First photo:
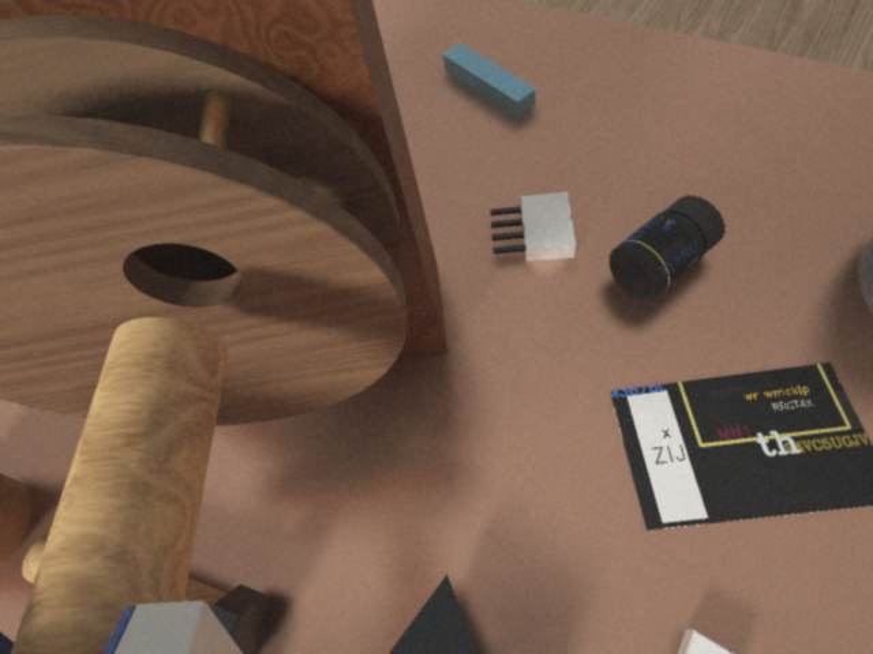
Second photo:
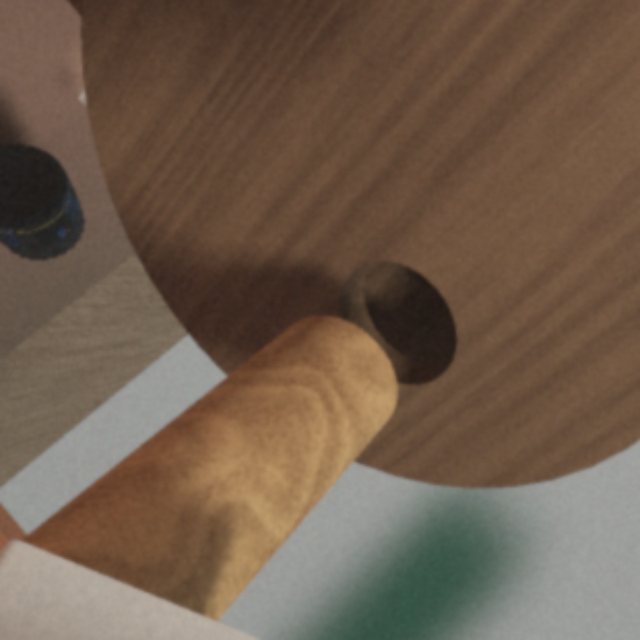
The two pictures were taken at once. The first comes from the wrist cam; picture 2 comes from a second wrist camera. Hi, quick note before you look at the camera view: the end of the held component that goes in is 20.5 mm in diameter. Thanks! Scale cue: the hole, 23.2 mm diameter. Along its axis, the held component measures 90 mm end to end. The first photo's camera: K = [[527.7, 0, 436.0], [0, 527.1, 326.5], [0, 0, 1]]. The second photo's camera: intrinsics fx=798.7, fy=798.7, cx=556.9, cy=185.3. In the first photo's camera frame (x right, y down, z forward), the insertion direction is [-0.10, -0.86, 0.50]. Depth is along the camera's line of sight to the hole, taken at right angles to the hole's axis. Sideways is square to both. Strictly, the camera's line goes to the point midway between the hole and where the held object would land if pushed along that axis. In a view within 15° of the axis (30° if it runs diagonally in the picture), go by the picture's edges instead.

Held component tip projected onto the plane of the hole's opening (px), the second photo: (397, 326)
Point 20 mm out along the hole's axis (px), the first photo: (170, 361)
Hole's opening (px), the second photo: (396, 324)

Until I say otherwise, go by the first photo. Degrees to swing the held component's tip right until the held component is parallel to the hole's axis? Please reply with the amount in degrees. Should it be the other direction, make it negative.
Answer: -3.5
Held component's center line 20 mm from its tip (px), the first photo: (149, 443)
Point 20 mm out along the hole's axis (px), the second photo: (323, 384)
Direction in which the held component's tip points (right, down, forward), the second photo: [0.31, -0.32, 0.90]
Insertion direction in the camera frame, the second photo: [0.37, -0.29, 0.88]
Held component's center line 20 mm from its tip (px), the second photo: (251, 458)
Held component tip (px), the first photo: (172, 346)
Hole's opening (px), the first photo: (184, 278)
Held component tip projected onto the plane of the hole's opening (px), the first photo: (184, 277)

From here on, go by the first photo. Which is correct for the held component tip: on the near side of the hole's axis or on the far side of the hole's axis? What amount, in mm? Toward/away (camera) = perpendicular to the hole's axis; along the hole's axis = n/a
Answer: 0.4 mm to the near side
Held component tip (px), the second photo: (337, 375)

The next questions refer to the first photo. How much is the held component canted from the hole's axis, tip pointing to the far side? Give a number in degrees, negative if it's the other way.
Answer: 1.9

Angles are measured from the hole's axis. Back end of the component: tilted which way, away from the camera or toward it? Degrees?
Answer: Toward the camera, 1.9°

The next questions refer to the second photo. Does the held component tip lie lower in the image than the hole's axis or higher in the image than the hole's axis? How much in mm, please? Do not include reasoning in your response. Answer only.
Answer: 0.3 mm lower
